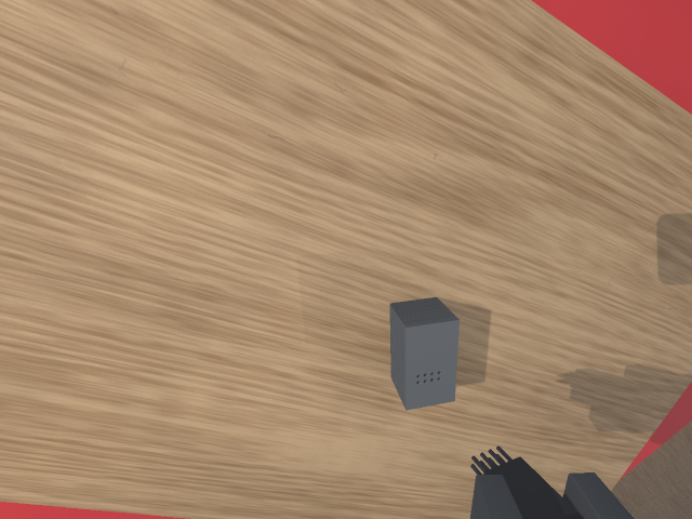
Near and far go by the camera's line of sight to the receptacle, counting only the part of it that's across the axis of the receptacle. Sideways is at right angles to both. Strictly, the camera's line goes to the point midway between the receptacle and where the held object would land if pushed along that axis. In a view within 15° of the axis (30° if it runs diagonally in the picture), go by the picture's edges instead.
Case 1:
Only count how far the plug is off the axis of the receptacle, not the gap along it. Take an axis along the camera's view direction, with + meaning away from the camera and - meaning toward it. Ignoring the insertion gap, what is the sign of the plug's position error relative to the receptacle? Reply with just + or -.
-
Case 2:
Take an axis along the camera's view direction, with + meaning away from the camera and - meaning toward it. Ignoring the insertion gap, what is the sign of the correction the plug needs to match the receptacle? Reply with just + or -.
+
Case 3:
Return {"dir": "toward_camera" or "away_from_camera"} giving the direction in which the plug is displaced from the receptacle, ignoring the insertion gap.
{"dir": "toward_camera"}
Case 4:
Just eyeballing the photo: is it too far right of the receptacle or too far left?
It's too far right.
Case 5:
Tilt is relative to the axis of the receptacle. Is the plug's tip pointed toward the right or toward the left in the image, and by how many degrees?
Toward the left, 10.2°
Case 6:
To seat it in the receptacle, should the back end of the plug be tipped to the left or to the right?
left
